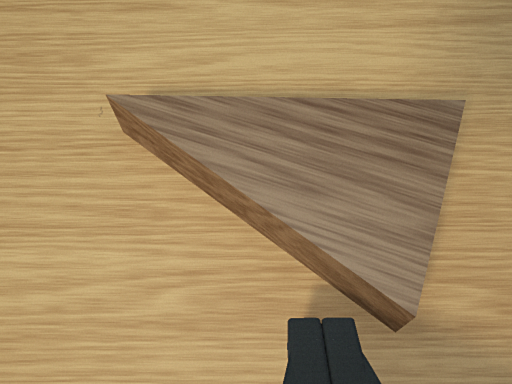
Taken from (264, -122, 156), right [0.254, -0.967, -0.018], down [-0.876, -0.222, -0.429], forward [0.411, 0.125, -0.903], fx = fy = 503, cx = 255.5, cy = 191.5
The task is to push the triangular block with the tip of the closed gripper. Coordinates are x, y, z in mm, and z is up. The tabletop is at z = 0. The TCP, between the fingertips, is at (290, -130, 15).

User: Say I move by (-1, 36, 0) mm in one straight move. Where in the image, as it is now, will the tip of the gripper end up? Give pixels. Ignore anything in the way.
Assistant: (192, 305)

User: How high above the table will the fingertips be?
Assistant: 15 mm

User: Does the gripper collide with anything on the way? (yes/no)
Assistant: no

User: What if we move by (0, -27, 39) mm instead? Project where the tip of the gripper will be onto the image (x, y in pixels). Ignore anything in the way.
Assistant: (477, 335)

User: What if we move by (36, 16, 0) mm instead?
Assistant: (290, 205)
